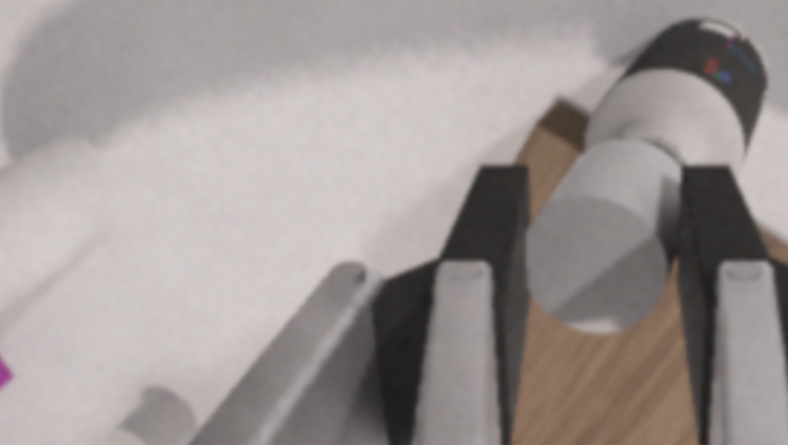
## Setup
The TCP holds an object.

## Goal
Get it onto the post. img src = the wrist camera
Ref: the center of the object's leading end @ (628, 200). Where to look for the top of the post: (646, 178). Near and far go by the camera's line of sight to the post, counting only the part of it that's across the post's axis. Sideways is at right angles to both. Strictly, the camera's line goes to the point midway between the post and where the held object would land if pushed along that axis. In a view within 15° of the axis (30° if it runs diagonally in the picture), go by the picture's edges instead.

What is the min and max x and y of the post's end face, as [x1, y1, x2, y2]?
[600, 133, 693, 222]
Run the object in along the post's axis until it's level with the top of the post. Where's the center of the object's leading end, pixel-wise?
(646, 169)
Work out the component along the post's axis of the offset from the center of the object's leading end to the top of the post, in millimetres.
16.5 mm
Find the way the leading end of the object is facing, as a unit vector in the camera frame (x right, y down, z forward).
[0.21, -0.40, 0.89]
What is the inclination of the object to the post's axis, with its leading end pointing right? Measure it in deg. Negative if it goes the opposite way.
-1
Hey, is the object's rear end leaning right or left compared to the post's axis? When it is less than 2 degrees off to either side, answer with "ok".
ok
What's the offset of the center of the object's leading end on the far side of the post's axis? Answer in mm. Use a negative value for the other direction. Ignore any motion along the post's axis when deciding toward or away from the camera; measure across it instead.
-1.7
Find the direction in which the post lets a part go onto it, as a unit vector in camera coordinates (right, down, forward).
[0.24, -0.40, 0.88]
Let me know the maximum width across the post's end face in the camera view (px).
95 px
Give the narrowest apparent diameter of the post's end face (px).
86 px
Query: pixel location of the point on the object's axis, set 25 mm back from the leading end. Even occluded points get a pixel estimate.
(598, 257)
